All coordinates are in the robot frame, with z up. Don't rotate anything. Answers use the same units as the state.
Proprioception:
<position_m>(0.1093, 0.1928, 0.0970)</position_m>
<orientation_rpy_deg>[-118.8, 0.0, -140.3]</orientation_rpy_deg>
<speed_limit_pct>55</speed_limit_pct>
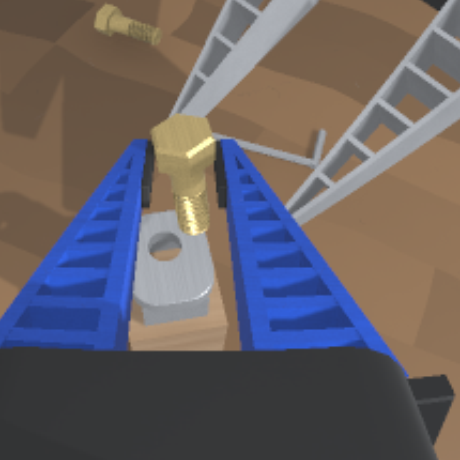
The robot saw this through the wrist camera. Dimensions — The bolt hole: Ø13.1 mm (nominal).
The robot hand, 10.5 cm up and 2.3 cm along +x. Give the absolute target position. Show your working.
Now at (0.1093, 0.1928, 0.0970)
Move by (0.0230, 0.0000, 0.1050)
x: 0.1093 + 0.0230 = 0.1323
y: 0.1928 + 0.0000 = 0.1928
z: 0.0970 + 0.1050 = 0.2020
Answer: (0.1323, 0.1928, 0.2020)
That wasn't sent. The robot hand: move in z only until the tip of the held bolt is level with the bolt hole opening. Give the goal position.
(0.1093, 0.1928, 0.0813)
